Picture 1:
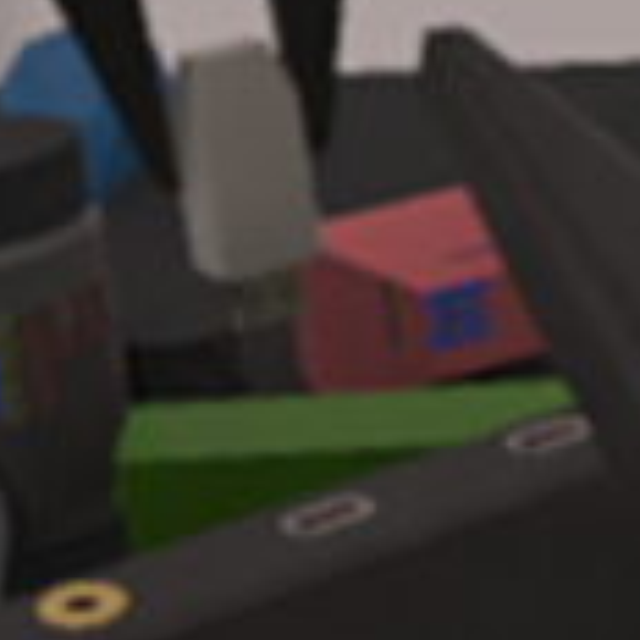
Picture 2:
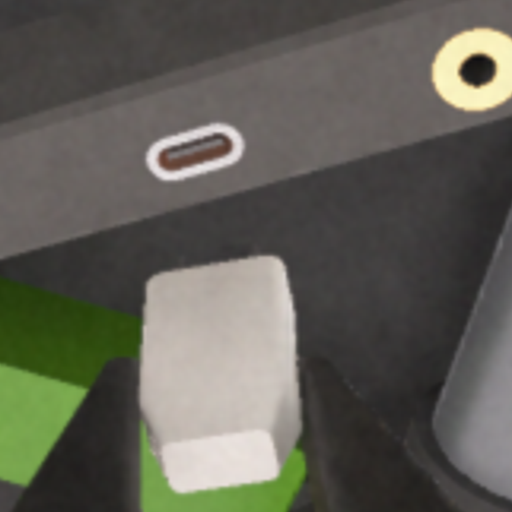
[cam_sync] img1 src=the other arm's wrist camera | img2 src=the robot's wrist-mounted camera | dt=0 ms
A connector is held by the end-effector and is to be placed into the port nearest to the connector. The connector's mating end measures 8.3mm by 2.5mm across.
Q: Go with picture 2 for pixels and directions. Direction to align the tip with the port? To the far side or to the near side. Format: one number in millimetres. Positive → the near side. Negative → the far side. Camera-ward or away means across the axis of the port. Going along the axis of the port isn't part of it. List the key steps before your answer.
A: Picture 2: tip at (220, 256), port at (194, 152)
Picture 1: tip at (270, 321), port at (327, 515)
Let g be the gap along the axis, d the offset away from picture 2's camera, and s the offset to the right in picture 2
s ≈ 3.6 mm
In picture 2 it looks 10.1 mm out along the axis: 0.48 g + 0.88 d - 0.02 s = 10.1
In picture 1 it looks 21.2 mm out along the axis: 0.91 g + 0.4 d - 0.07 s = 21.2
Solving: g = 24.3 mm, d = -1.7 mm
=> -1.7
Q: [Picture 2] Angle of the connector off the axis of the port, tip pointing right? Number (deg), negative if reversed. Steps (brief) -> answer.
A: Tip at (220, 256)
30 mm back along its center line: (220, 447)
If it were straight, that would be at (207, 450)
The difference has a component of 12.1 px right
At about 12.15 px/mm, that's 12.1 / 12.15 = 1.0 mm
Its rear end leans asin(1.0 / 30) = 2° that way, so its tip points left
=> -2
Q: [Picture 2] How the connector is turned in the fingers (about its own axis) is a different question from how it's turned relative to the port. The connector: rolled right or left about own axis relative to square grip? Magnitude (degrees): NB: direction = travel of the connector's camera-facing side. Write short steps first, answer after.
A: Across its tip, its midline runs from (180, 263) to (260, 249)
Square in the fingers, that would run from (179, 255) to (261, 257)
So it's rolled about 13° left
=> Left, 13 deg
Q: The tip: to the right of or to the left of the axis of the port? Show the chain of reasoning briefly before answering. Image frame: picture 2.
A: Tip at (220, 256), port at (194, 152)
Gap along the axis ≈ 24.1 mm
Pushed straight in, it lands at (227, 142)
Its miss has a component of 32.0 px right
Scale that way ≈ 8.83 px/mm
Offset = 32.0 / 8.83 = 3.6 mm
=> Right
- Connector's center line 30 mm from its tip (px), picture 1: (224, 63)
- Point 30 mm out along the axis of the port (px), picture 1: (291, 262)
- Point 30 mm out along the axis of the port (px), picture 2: (179, 299)
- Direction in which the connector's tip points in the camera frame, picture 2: [0.05, -0.54, 0.84]
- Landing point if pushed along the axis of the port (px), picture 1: (299, 526)
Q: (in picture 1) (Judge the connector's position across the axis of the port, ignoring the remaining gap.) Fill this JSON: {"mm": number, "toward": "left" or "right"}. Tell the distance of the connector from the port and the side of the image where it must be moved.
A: {"mm": 3.3, "toward": "right"}
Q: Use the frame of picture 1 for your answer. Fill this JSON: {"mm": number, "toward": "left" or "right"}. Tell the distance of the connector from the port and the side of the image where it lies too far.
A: {"mm": 3.3, "toward": "left"}
